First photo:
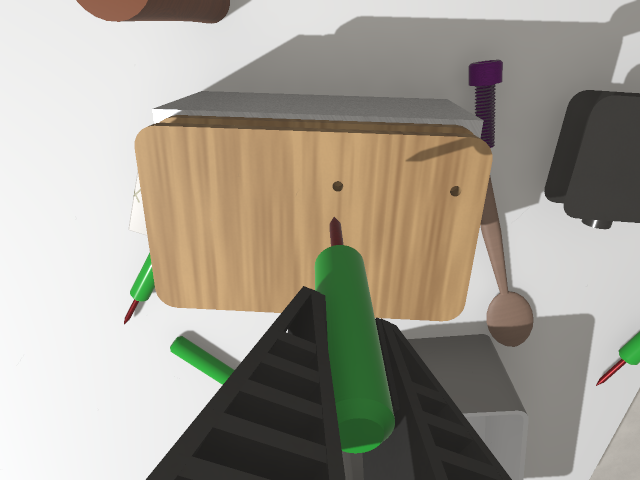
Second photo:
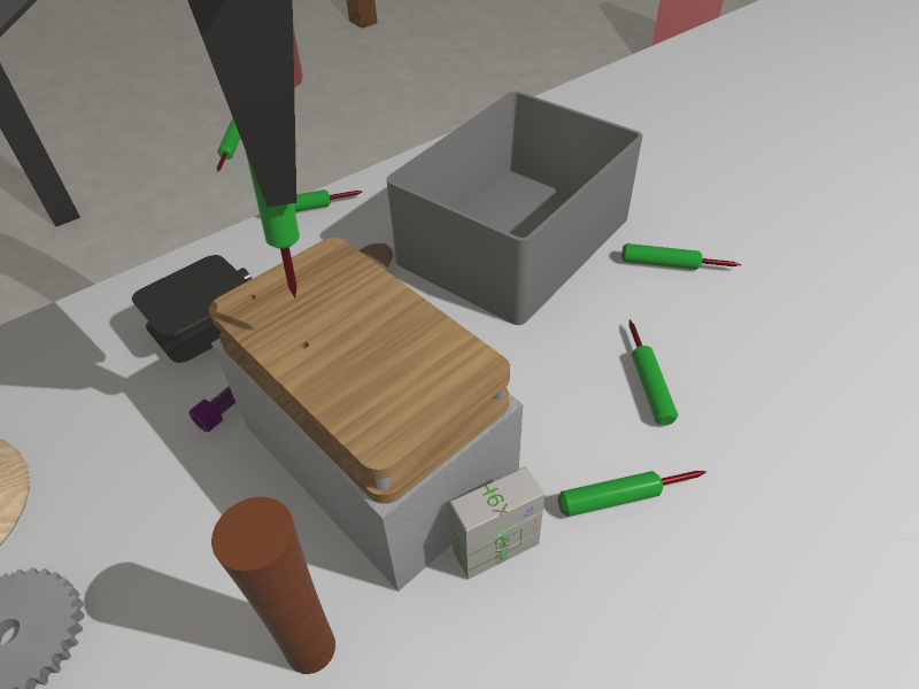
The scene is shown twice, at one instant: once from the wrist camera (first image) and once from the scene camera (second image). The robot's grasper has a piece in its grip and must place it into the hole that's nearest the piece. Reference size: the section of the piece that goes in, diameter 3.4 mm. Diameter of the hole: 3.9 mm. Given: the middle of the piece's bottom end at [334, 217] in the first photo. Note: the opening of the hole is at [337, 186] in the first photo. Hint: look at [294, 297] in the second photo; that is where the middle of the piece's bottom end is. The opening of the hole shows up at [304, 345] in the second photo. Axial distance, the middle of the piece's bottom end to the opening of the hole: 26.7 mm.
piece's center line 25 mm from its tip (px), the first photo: [338, 261]
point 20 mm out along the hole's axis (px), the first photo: [336, 205]
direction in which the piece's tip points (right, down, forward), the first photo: [-0.02, -0.49, 0.87]
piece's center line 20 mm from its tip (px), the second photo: [286, 254]
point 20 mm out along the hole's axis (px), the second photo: [294, 310]
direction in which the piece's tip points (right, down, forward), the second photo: [0.01, 0.76, 0.65]
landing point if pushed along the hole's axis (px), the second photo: [307, 344]
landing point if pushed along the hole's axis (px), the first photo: [336, 189]
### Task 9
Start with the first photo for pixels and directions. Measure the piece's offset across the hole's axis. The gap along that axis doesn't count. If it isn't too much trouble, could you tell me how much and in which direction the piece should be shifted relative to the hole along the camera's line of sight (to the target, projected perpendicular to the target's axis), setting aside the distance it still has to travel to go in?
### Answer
1 mm toward the camera
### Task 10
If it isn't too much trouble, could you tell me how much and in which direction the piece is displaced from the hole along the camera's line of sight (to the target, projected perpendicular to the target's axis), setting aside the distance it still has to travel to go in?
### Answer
1 mm away from the camera
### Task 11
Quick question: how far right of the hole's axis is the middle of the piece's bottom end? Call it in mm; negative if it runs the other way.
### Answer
-1
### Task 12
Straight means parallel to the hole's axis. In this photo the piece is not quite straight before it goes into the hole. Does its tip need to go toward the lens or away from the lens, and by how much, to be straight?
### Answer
Away from the lens, 5°
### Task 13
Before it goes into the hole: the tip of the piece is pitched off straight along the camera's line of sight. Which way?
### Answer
Toward the lens
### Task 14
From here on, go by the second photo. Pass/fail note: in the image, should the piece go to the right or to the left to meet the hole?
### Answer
To the left
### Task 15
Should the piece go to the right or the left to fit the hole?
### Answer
It should go to the left.
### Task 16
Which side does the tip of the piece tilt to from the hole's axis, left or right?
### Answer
left
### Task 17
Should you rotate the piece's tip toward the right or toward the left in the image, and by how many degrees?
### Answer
Toward the right, 3°
